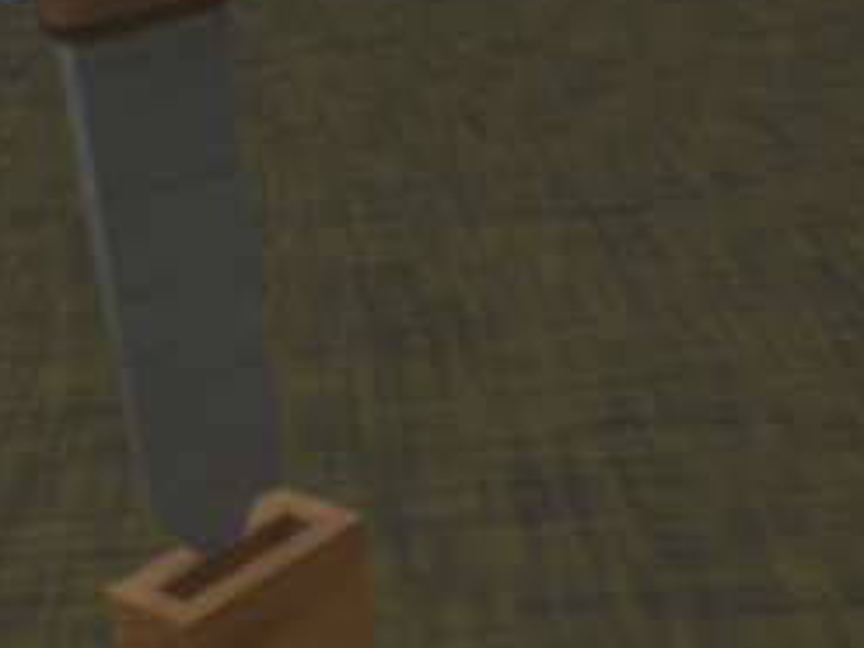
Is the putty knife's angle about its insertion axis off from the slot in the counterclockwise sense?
No.

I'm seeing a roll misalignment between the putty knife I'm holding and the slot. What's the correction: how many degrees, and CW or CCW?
4° CCW

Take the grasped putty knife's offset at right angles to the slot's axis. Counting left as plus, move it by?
-1.9 mm

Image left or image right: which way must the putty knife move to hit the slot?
Image right

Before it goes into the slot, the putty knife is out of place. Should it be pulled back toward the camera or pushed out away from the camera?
Pulled back
